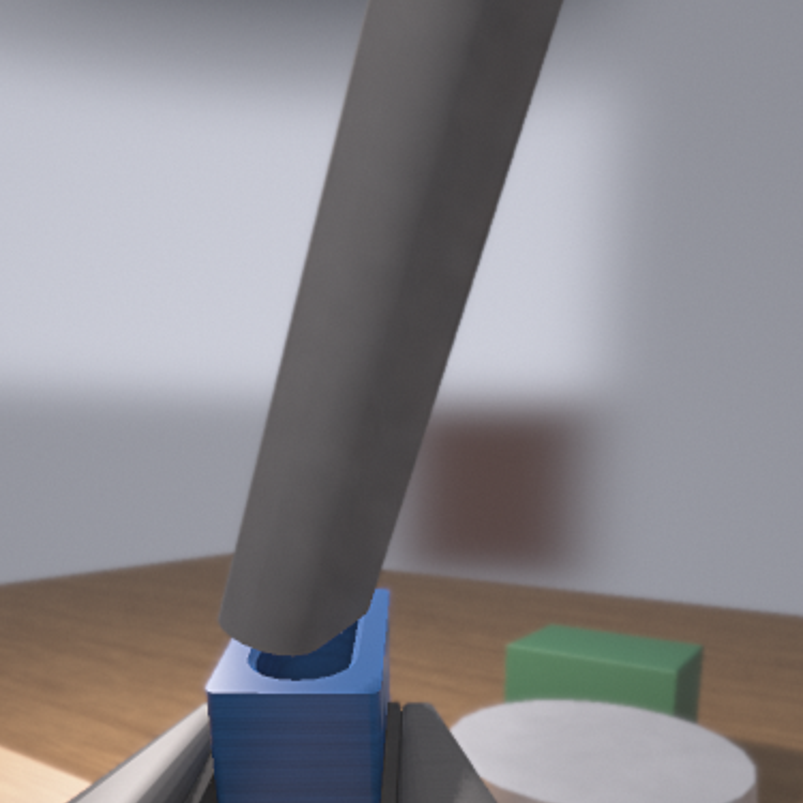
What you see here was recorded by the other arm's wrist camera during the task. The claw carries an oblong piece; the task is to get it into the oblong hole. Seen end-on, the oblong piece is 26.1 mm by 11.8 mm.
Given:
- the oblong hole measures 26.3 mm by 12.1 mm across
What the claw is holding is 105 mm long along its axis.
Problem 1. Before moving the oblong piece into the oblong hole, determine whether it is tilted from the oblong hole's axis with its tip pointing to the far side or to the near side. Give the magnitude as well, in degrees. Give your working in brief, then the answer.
If it were straight, the oblong piece would be seen about 68° from end-on
It's seen about 66° from end-on
Its rear end leans 68 - 66 = 2° to the near side, so its tip points to the far side
So: far side, 2°
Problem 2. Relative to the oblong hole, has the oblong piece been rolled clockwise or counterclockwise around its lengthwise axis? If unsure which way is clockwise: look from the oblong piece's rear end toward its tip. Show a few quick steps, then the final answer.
Across its tip, its midline runs from (257, 592) to (342, 631)
Matched to the oblong hole, that would run from (252, 597) to (346, 625)
So it's rolled about 19° clockwise
So: clockwise
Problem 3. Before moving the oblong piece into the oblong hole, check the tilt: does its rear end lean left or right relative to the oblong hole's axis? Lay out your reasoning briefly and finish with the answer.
Tip at (299, 611)
50 mm back along its center line: (427, 160)
If it were straight, that would be at (274, 137)
The difference has a component of 150.5 px right
At about 10.2 px/mm, that's 150.5 / 10.2 = 14.8 mm
Its rear end leans asin(14.8 / 50) = 17° that way, so its tip points left
So: right
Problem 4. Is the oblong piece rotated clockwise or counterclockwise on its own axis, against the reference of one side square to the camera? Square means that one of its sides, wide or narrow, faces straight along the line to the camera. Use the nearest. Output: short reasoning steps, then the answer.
Across its tip, its midline runs from (257, 592) to (342, 631)
Square to the camera, that would run from (251, 598) to (346, 624)
So it's rolled about 21° clockwise
So: clockwise
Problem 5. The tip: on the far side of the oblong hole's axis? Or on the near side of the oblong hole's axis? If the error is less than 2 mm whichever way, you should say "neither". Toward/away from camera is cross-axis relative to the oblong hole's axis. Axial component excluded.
near side
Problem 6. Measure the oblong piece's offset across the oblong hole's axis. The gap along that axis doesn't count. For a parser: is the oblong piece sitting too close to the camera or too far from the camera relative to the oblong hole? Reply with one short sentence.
It is too close to the camera.
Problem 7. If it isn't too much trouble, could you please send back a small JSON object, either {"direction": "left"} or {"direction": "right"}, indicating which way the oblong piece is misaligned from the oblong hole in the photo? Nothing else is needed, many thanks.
{"direction": "left"}
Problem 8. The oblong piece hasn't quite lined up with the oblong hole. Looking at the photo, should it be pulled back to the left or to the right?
It should be pulled back to the right.
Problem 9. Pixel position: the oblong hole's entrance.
(310, 632)
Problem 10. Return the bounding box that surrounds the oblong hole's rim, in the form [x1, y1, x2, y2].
[255, 598, 358, 676]
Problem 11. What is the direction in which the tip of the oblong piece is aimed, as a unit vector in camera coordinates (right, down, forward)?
[-0.29, 0.89, 0.34]
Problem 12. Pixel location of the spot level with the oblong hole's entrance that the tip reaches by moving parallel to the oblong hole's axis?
(302, 661)
